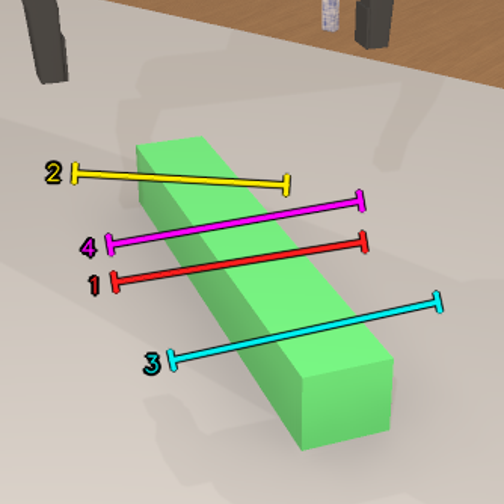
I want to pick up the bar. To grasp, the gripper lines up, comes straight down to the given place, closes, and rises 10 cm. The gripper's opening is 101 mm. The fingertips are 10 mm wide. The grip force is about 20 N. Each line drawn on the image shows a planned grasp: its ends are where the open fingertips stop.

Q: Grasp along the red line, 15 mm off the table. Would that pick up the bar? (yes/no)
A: yes
